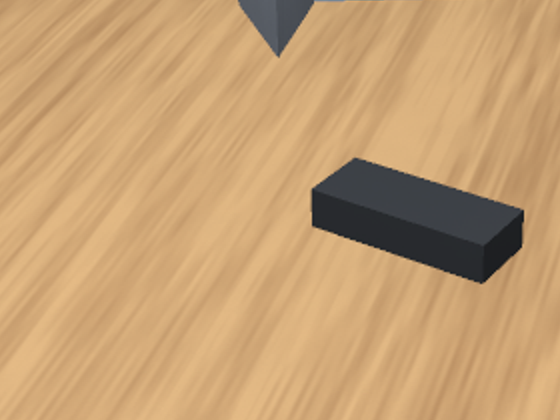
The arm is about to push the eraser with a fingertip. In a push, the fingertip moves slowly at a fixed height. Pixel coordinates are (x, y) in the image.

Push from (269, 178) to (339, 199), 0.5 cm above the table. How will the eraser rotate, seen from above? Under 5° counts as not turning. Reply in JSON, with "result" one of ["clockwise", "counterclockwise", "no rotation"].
{"result": "no rotation"}

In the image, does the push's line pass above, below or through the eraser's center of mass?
Through it

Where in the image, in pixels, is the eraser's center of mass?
(416, 218)

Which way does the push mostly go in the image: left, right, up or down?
right
